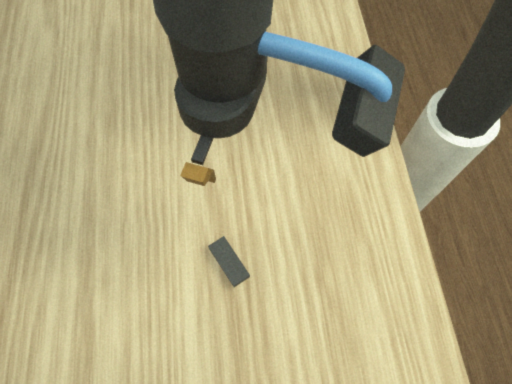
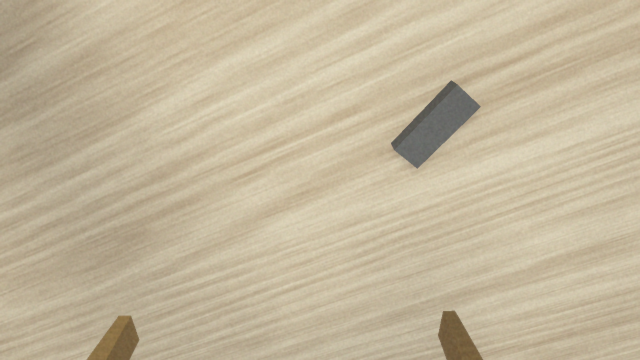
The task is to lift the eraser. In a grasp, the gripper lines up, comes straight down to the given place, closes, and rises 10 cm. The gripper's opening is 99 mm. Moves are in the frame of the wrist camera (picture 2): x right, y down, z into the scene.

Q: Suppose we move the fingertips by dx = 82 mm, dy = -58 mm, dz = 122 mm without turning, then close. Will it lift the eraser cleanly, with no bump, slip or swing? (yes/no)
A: no
